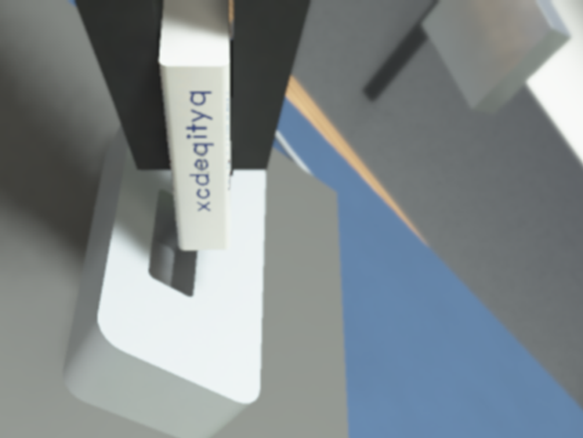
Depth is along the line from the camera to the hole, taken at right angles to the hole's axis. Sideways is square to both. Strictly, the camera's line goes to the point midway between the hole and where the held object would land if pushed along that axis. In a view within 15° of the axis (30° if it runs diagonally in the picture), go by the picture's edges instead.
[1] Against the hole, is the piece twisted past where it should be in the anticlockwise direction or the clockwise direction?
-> anticlockwise
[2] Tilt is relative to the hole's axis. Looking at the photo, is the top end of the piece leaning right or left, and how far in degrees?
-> Left, 30°
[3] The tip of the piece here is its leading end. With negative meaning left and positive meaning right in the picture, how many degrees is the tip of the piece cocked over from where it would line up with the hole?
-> 30°
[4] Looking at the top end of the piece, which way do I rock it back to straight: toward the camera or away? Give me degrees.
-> Away from the camera, 15°
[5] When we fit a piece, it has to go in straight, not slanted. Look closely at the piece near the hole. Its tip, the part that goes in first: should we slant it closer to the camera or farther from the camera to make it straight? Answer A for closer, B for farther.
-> A
